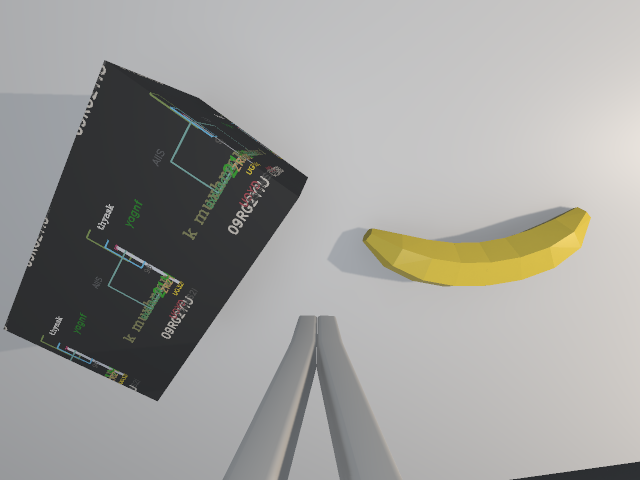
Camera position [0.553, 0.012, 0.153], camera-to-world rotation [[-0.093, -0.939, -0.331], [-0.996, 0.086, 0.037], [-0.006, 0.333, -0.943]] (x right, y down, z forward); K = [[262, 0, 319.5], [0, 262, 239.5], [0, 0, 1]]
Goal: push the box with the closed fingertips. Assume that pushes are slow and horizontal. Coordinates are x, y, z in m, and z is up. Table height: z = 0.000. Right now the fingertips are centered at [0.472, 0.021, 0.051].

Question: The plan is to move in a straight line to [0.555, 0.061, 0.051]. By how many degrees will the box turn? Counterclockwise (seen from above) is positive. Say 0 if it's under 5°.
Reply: 39

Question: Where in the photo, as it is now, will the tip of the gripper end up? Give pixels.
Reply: [187, 152]

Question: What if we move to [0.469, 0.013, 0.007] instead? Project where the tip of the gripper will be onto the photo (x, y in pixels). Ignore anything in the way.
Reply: [331, 288]

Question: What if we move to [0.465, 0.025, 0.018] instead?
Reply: [312, 304]

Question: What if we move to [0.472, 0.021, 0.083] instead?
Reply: [315, 390]

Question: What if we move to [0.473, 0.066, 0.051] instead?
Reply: [221, 336]

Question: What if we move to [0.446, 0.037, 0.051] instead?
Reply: [289, 376]

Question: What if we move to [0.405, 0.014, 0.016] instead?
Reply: [337, 377]
